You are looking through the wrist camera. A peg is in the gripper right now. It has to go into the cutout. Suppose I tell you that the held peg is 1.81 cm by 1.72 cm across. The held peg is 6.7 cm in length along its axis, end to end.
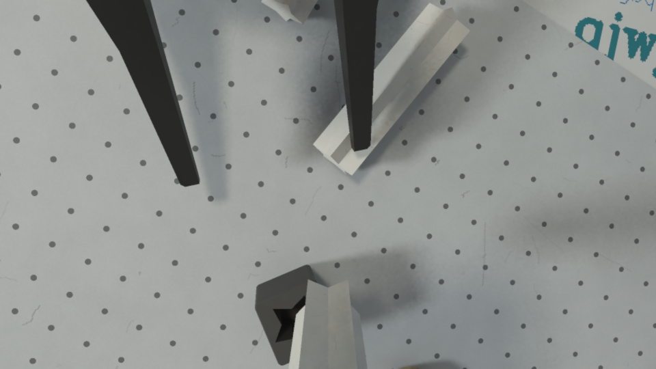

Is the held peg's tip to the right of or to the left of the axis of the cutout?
Right
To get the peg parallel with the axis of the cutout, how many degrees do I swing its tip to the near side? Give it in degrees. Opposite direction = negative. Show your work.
If it were straight, the peg would be seen about 19° from end-on
It's seen about 26° from end-on
Its rear end leans 26 - 19 = 7° to the far side, so its tip points to the near side
Final answer: -7
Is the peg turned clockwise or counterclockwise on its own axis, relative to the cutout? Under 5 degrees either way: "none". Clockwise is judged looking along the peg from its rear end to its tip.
Clockwise
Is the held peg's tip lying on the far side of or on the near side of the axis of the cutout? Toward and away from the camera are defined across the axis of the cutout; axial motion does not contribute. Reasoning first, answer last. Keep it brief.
Tip at (327, 304), cutout at (297, 323)
Gap along the axis ≈ 25.1 mm
Pushed straight in, it lands at (318, 281)
Its miss has a component of 33.6 px to the near side
Scale that way ≈ 2.9 px/mm
Offset = 33.6 / 2.9 = 11.6 mm
Final answer: Near side
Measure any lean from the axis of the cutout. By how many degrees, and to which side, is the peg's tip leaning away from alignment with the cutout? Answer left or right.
9 degrees, right
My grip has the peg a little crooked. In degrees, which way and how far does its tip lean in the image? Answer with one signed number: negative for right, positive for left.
-9°
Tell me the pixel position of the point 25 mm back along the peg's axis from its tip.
(327, 353)
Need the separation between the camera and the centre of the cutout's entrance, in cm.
16.5 cm
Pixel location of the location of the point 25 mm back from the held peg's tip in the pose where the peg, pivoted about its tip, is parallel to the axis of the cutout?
(342, 338)
